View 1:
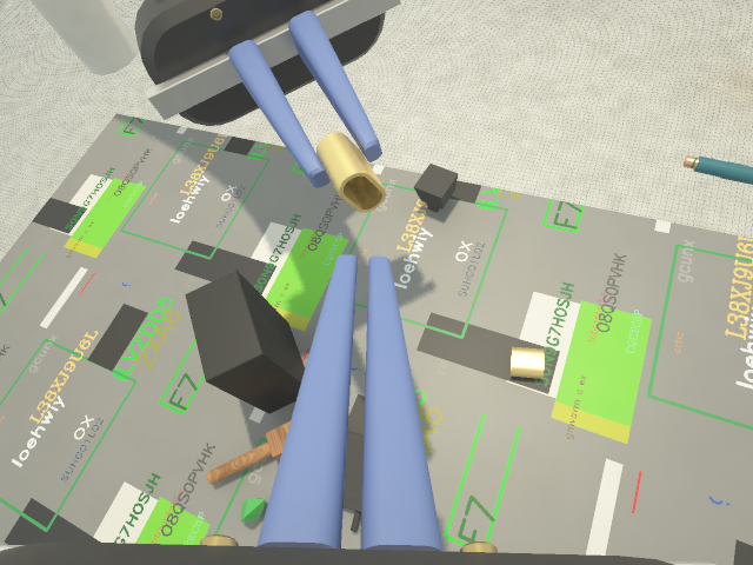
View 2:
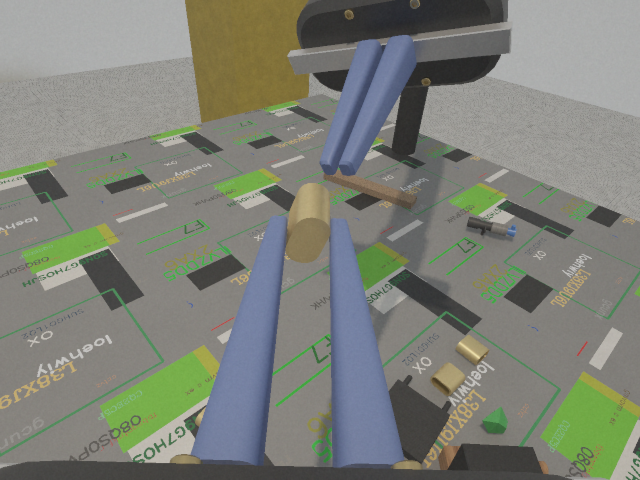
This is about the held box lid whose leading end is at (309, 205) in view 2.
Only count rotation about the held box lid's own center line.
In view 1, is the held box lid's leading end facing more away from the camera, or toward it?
toward

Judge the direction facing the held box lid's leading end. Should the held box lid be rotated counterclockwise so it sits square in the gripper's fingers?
no

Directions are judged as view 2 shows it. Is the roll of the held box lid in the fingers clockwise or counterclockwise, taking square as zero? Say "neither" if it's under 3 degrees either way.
clockwise

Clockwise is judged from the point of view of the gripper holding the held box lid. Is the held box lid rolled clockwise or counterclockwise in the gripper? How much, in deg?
19 degrees clockwise
